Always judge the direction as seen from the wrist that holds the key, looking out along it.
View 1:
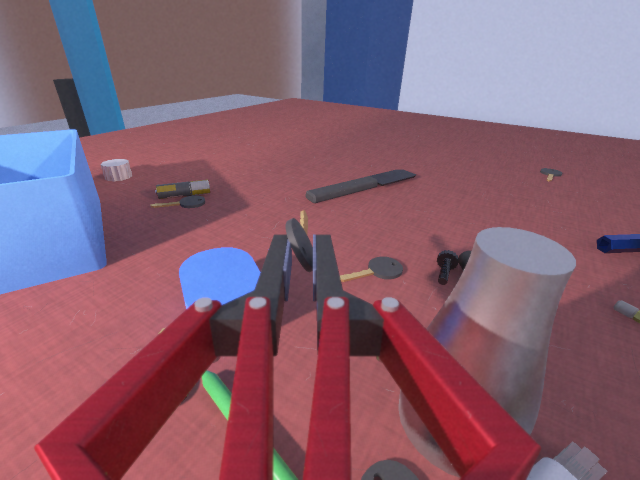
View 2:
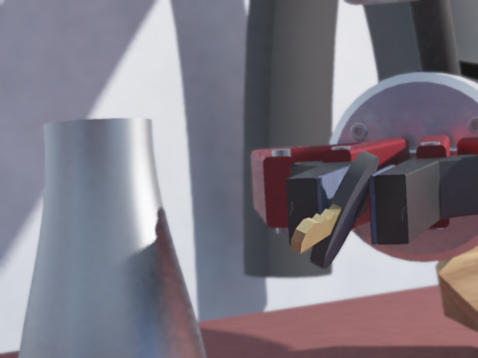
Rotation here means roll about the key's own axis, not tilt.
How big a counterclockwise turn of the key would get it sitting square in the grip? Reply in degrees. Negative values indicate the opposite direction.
-27
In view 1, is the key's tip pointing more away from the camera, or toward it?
away
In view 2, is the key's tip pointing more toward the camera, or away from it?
toward
